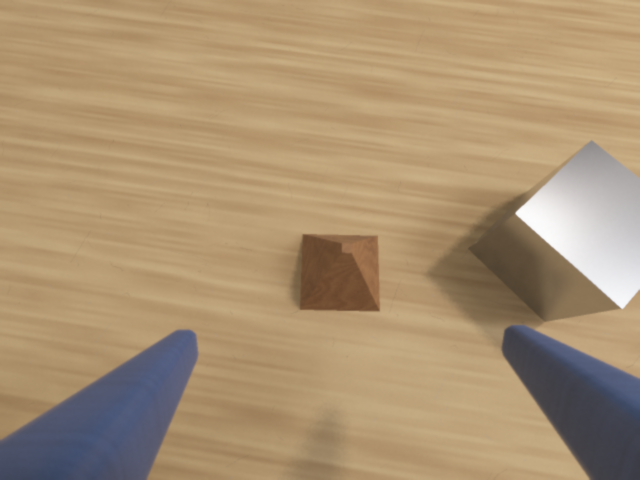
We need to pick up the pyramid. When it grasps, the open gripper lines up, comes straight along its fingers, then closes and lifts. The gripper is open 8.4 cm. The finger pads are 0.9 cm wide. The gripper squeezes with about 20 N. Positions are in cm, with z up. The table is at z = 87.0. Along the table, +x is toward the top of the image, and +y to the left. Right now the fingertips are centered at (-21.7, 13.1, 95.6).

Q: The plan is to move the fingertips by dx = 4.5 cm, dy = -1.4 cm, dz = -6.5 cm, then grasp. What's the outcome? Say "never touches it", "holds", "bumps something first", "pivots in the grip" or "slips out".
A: holds

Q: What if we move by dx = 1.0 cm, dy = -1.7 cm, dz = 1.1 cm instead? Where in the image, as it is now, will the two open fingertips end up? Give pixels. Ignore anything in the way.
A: (257, 301) and (584, 297)

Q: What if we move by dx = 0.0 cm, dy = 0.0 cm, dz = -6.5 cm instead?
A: (241, 351) and (433, 348)

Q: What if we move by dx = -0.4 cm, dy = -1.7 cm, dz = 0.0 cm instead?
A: (258, 359) and (566, 355)

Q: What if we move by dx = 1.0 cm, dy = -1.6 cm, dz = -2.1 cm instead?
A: (265, 317) and (515, 313)

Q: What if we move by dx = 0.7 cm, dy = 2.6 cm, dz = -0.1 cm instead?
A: (109, 319) and (407, 315)

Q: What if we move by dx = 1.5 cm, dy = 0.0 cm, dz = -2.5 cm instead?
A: (222, 302) and (463, 299)

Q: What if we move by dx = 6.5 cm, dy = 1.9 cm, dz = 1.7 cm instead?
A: (133, 103) and (430, 101)
